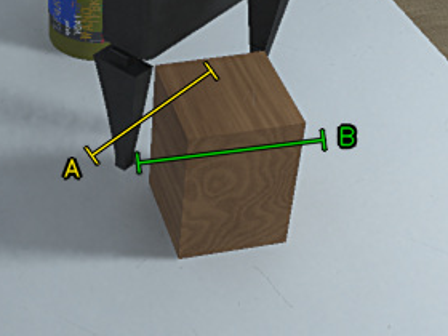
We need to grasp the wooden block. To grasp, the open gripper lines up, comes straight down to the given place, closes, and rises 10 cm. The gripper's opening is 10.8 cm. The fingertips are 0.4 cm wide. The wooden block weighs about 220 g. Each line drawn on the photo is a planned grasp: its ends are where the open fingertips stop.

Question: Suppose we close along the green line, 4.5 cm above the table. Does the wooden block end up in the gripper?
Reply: Yes.
